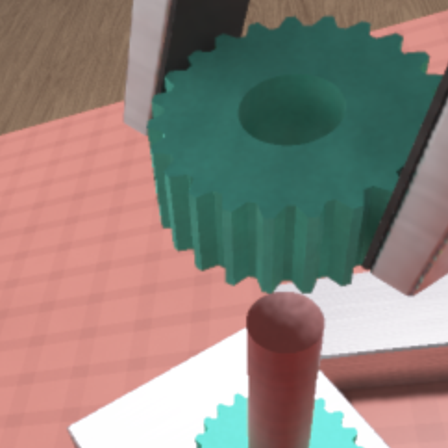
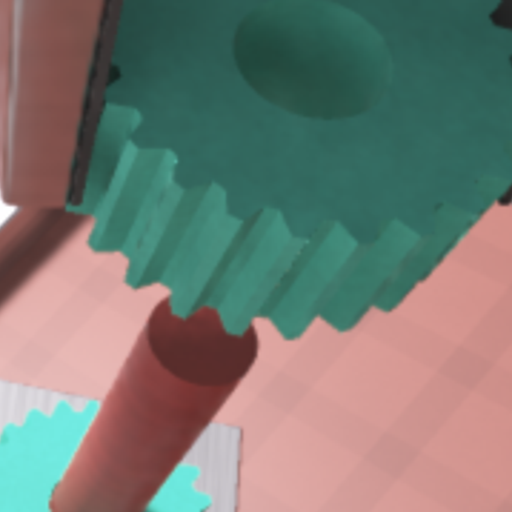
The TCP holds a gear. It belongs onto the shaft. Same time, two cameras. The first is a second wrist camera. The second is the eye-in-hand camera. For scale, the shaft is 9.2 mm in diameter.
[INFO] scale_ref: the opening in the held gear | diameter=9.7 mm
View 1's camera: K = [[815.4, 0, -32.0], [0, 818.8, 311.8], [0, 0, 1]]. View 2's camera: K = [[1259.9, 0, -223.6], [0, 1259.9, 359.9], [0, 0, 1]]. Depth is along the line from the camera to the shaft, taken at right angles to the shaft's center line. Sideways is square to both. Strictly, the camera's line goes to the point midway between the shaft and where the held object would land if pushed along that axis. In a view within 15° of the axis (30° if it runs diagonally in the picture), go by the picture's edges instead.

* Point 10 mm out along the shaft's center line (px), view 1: x=287, y=274
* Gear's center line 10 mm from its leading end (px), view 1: x=290, y=121
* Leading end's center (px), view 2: x=249, y=167
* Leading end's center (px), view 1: x=287, y=189
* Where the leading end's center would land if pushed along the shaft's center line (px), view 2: x=168, y=311
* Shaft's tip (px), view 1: x=284, y=321
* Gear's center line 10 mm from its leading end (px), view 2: x=303, y=73
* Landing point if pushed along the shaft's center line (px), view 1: x=281, y=298
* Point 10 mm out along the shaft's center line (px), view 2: x=241, y=275
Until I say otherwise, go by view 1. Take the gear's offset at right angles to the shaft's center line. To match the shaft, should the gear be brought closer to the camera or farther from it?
Closer
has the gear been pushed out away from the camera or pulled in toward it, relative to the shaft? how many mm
pushed out away from the camera, 3.5 mm
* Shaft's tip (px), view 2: x=202, y=336
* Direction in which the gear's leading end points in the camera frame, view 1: [0.28, 0.55, 0.79]
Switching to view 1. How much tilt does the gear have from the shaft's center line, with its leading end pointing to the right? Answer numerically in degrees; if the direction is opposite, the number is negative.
0
